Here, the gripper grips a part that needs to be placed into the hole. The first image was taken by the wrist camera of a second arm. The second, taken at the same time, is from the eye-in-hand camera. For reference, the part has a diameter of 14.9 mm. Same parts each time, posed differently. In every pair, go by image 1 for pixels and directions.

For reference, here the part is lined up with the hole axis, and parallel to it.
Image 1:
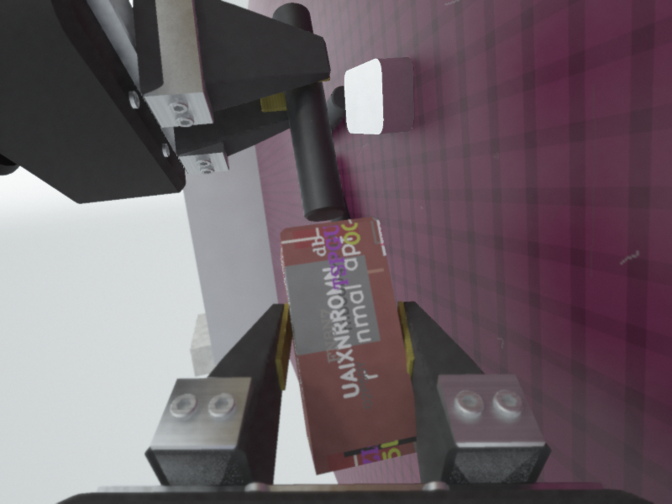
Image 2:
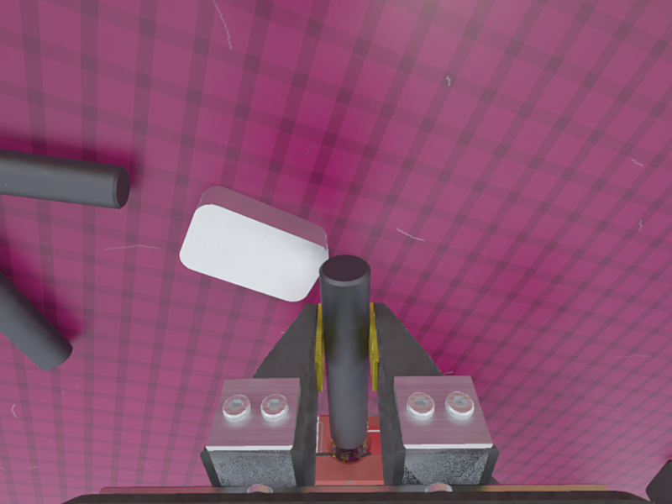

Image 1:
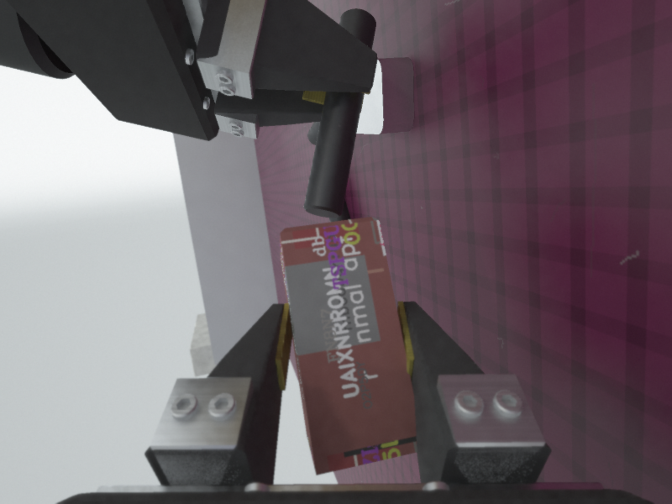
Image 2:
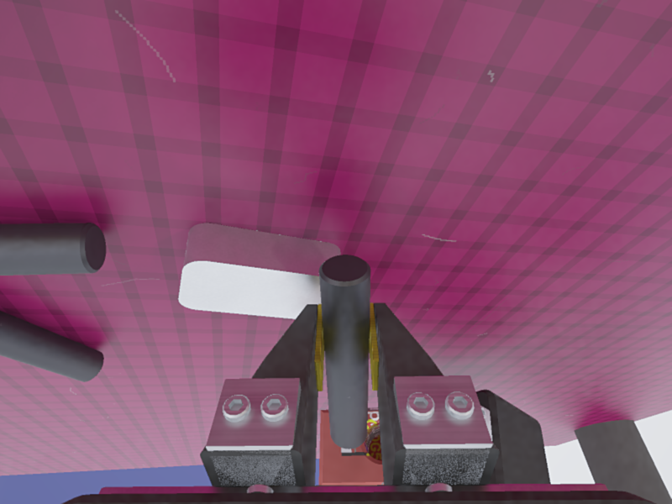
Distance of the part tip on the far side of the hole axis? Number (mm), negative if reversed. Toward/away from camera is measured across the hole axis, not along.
12.3
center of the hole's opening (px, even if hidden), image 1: (328, 234)
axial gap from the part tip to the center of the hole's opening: 11.6 mm

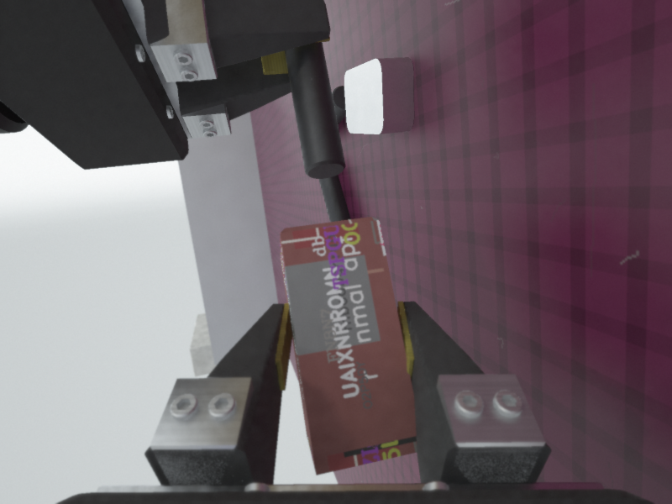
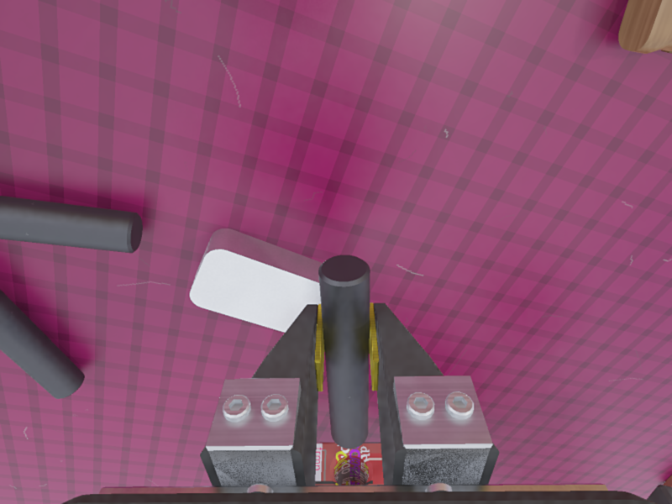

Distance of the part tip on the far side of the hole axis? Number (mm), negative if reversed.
0.8
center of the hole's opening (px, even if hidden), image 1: (328, 234)
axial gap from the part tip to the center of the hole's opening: 23.3 mm

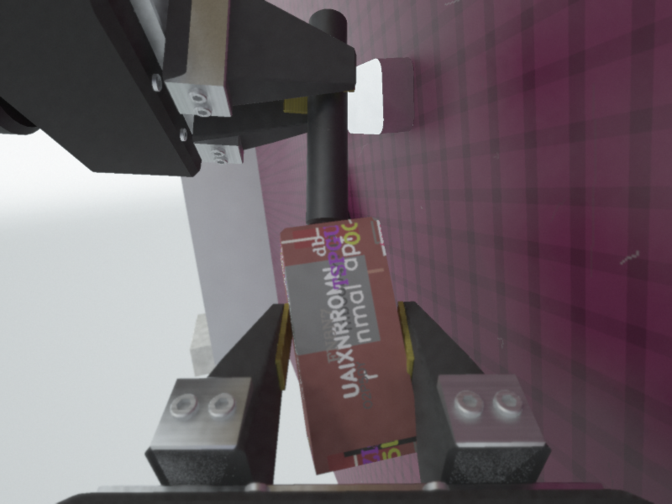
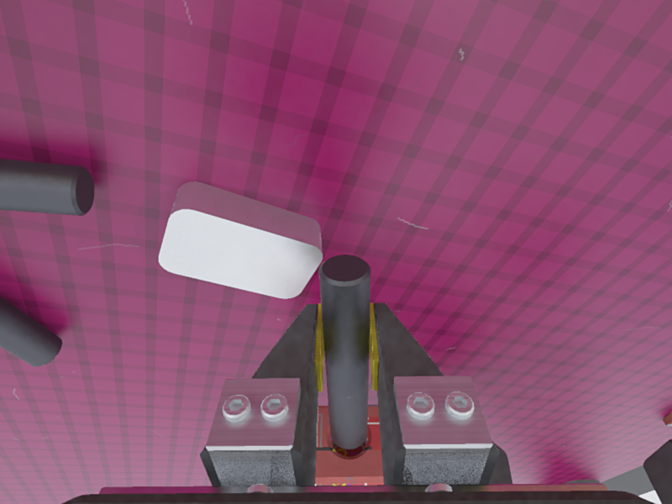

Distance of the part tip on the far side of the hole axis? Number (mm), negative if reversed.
-0.1
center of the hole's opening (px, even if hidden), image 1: (328, 234)
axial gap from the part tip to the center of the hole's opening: 3.1 mm

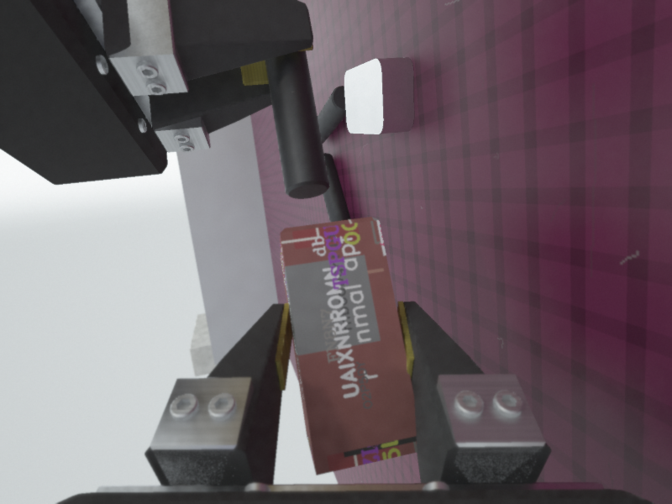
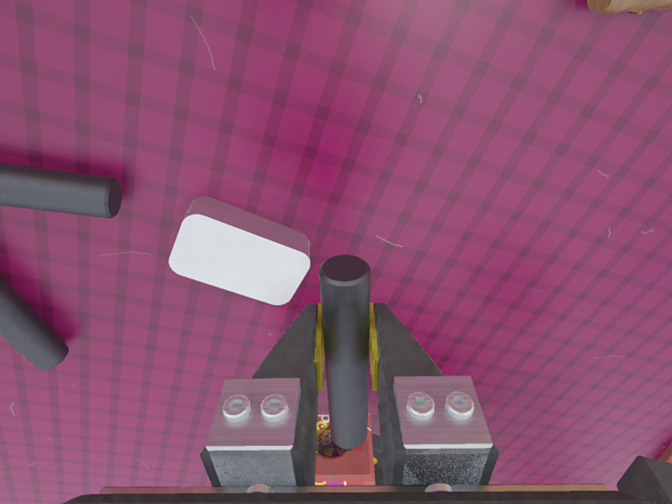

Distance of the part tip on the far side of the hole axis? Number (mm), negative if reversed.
-8.5
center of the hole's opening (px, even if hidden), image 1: (328, 234)
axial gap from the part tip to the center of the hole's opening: 13.5 mm
